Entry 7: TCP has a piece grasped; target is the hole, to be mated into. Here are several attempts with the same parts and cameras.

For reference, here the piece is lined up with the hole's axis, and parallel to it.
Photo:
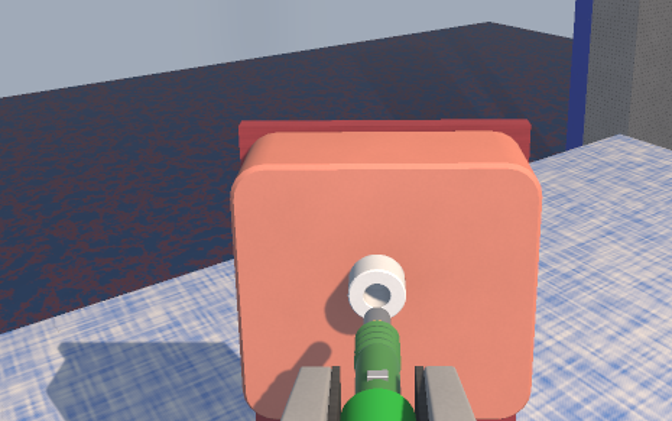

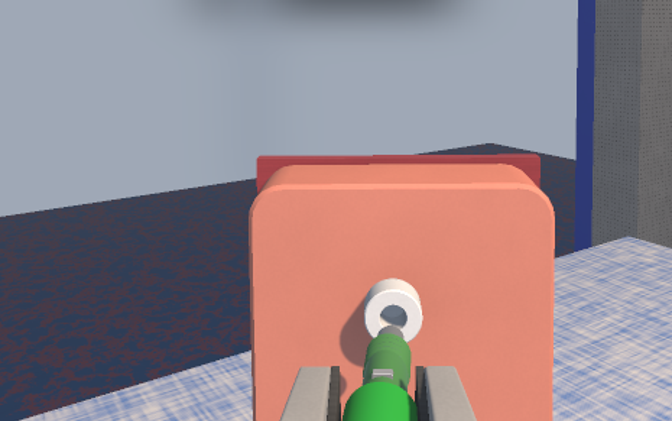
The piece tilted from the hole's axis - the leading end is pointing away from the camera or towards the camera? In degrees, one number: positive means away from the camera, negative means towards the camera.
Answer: 0
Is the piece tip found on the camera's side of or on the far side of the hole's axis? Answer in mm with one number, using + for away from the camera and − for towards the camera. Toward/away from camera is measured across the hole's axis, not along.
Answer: 1.2
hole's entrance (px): (393, 318)
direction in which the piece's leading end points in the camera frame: [0.09, -0.09, 0.99]

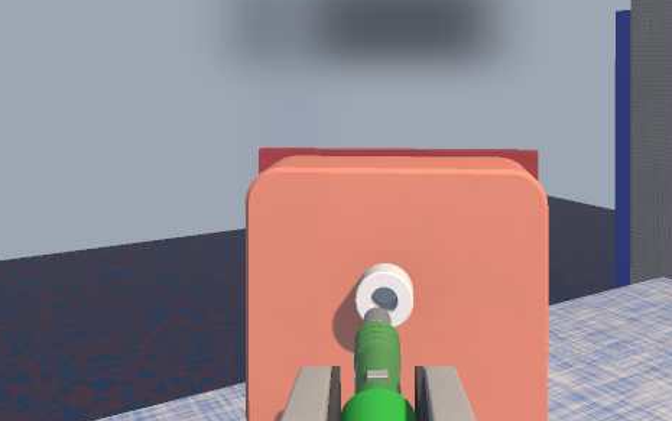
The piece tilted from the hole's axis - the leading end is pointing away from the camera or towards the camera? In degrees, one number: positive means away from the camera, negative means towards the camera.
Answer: -14
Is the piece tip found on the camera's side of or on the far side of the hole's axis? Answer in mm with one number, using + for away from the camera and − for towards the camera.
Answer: 1.3
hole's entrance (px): (384, 301)
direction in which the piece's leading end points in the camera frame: [0.01, -0.25, 0.97]

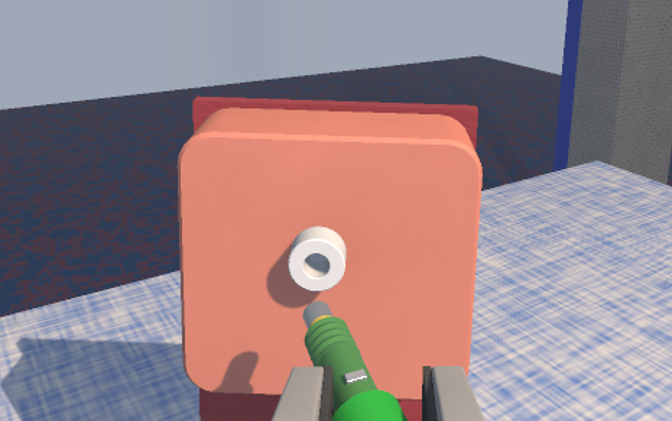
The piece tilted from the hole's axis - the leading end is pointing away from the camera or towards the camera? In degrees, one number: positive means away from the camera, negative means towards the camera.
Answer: -5
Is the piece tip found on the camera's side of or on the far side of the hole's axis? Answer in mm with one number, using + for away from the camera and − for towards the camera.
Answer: 3.7
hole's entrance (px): (316, 266)
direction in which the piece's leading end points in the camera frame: [-0.35, -0.33, 0.88]

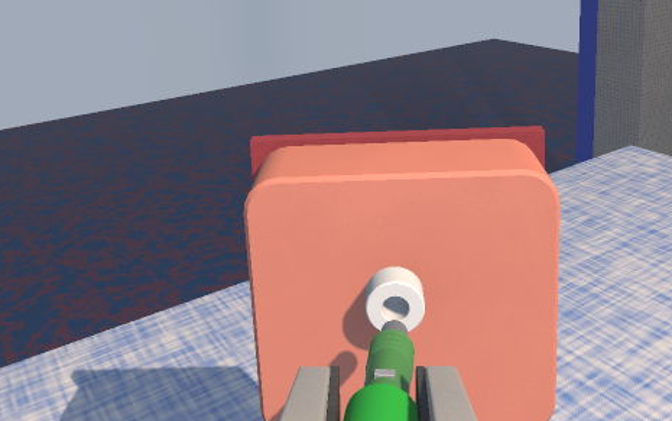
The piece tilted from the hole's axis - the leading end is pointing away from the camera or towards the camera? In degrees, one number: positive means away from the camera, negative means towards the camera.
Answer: 5
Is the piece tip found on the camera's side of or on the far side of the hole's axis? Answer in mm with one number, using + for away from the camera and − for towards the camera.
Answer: 2.2
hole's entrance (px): (395, 309)
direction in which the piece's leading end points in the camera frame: [0.11, -0.14, 0.98]

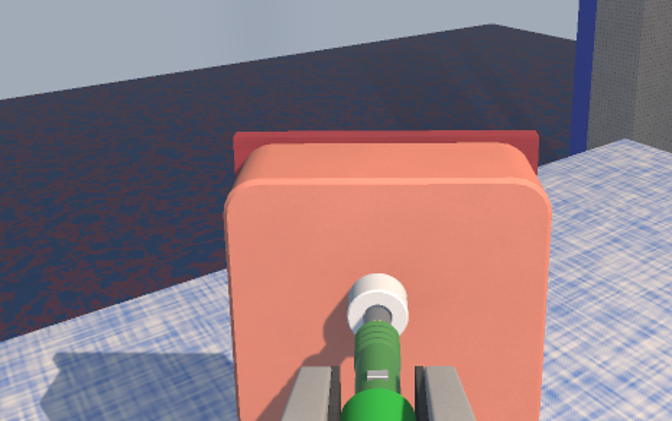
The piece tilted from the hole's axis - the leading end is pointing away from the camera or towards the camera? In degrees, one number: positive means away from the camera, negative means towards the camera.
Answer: 0
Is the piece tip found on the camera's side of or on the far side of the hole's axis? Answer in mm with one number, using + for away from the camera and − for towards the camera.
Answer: 0.0
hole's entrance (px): (377, 317)
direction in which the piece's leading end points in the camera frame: [0.01, -0.25, 0.97]

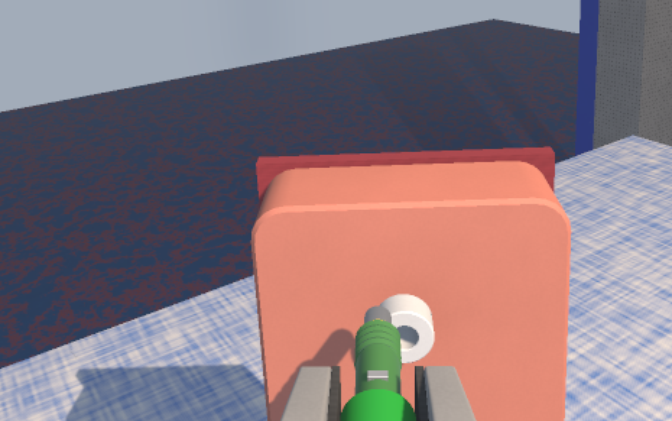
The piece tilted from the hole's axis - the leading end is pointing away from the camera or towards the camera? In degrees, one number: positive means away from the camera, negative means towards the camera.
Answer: -1
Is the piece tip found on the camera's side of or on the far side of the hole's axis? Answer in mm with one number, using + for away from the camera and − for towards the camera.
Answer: -8.7
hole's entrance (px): (404, 338)
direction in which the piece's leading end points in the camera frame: [0.02, -0.26, 0.96]

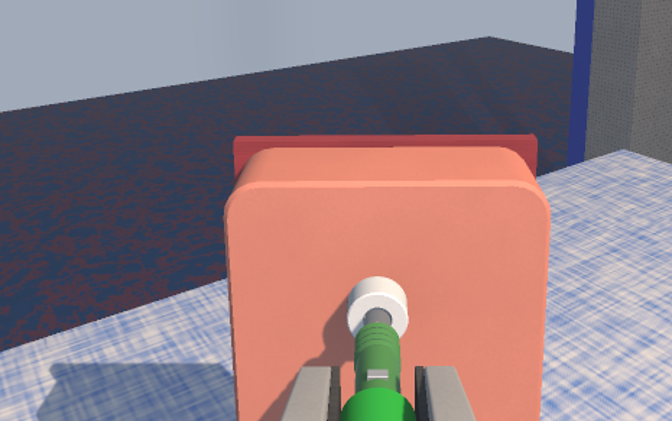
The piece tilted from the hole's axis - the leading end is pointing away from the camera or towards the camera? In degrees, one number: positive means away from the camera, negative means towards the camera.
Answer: 0
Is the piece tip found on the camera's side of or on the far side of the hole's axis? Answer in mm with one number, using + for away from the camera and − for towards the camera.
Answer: -0.1
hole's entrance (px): (377, 320)
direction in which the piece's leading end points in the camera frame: [0.01, -0.23, 0.97]
